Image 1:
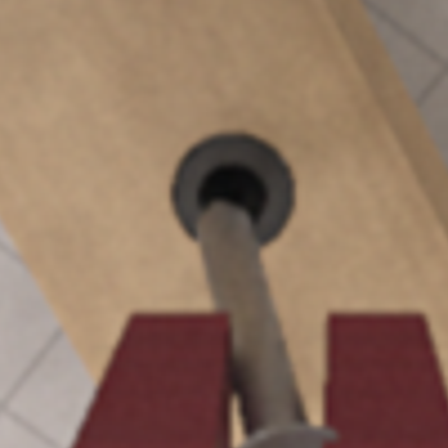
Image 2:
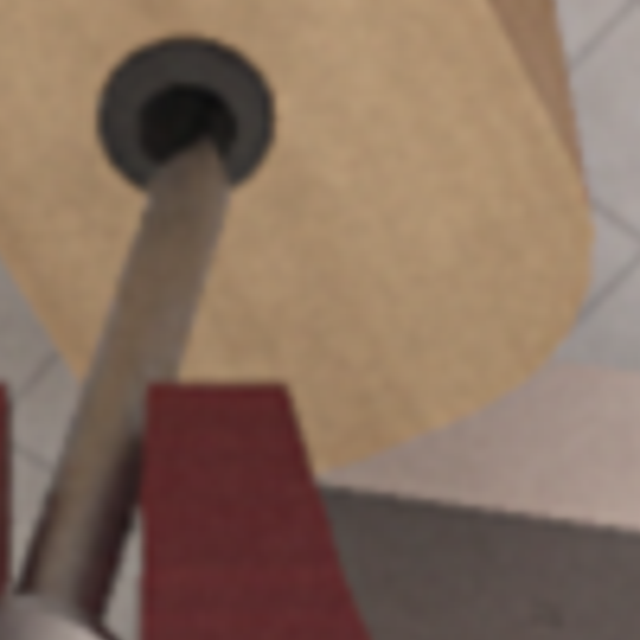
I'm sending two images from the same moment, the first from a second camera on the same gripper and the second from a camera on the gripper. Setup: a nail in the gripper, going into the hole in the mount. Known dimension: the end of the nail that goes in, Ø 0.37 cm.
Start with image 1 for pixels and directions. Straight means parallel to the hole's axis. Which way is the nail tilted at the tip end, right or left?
Left
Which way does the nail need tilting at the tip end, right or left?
Right
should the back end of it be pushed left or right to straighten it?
left
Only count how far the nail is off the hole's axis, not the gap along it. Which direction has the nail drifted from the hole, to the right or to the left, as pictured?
It has drifted to the left.
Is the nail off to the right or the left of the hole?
It's off to the left.
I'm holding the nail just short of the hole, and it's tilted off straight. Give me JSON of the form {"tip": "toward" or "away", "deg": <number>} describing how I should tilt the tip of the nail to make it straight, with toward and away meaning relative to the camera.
{"tip": "away", "deg": 2.1}
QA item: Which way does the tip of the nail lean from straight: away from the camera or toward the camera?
The tip leans 2.1° toward the camera.
